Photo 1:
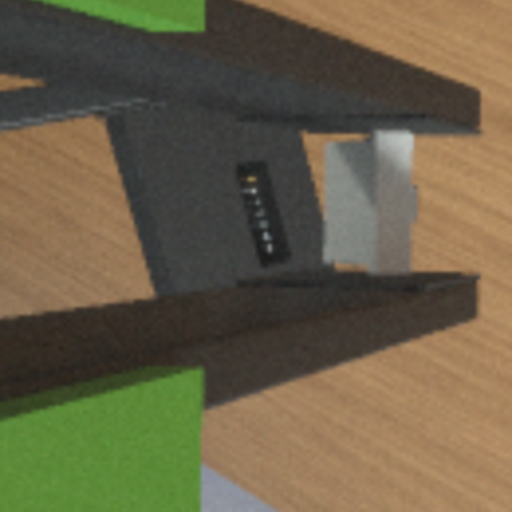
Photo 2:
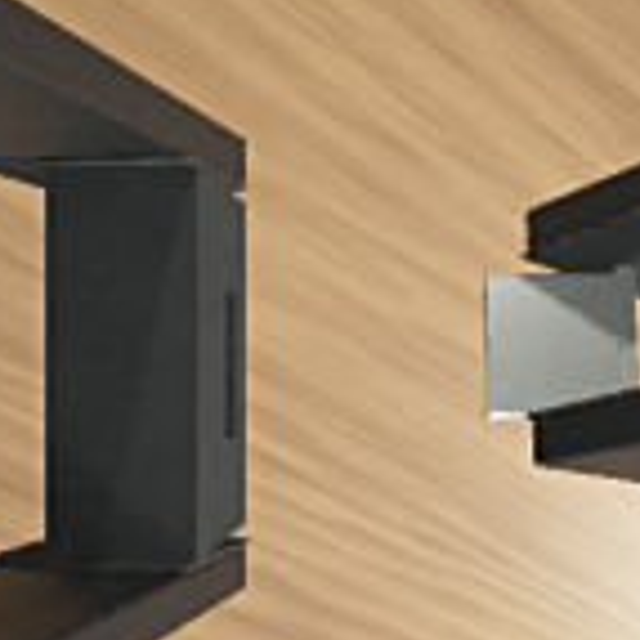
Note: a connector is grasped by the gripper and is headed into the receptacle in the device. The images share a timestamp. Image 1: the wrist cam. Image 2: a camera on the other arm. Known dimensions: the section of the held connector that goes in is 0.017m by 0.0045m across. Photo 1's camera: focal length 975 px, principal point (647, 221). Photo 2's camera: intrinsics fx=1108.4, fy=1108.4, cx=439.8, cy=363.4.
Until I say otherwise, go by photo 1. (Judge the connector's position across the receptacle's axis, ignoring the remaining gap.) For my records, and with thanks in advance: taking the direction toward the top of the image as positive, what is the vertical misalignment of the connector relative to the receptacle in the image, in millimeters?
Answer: +2.6 mm

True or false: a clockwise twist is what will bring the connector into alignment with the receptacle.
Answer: False

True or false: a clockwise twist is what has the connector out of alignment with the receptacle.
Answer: True

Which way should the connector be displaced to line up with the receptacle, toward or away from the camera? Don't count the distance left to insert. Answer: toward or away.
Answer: toward
